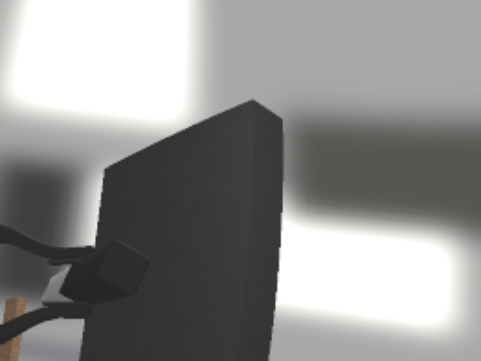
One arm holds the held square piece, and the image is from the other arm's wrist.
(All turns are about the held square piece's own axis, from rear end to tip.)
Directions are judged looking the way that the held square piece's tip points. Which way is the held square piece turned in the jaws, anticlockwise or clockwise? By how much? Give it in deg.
18° anticlockwise

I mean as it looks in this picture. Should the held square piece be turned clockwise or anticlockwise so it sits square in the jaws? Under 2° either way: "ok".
anticlockwise

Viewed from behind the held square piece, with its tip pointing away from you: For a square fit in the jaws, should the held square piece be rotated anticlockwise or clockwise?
clockwise

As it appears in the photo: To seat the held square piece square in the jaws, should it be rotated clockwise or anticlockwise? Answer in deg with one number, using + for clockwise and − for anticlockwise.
-18
